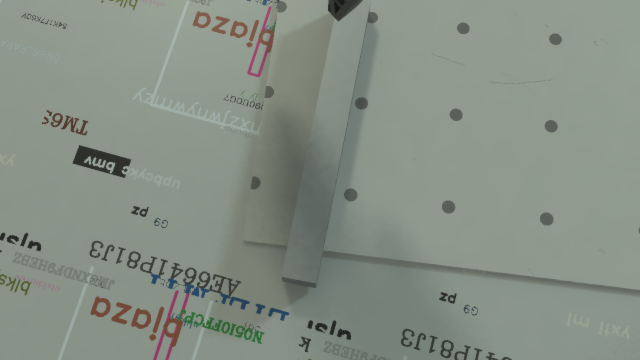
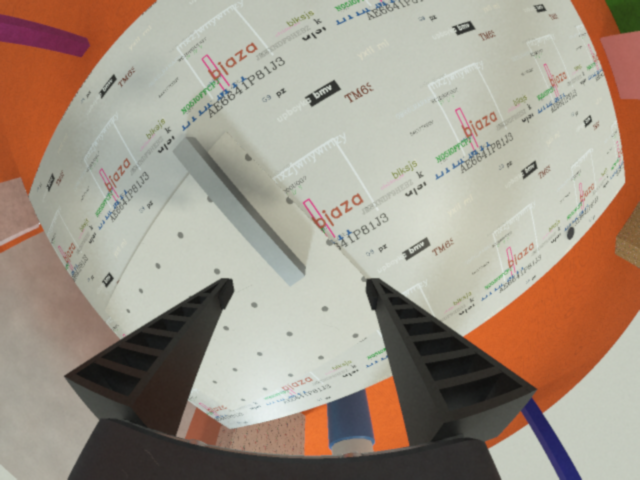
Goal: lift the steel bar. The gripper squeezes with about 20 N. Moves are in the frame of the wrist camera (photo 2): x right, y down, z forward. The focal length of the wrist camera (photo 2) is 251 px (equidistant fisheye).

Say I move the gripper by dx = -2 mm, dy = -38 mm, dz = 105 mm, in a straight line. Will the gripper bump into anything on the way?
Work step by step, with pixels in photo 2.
Path of the gripper's tip: [298, 285] to [305, 226]
Height above the table: 106 mm to -6 mm
After 87 mm, a finger hits the steel bar at [261, 231].
Answer: Yes.

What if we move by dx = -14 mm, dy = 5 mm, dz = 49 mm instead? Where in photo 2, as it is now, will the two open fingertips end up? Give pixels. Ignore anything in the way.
[238, 279] and [336, 279]
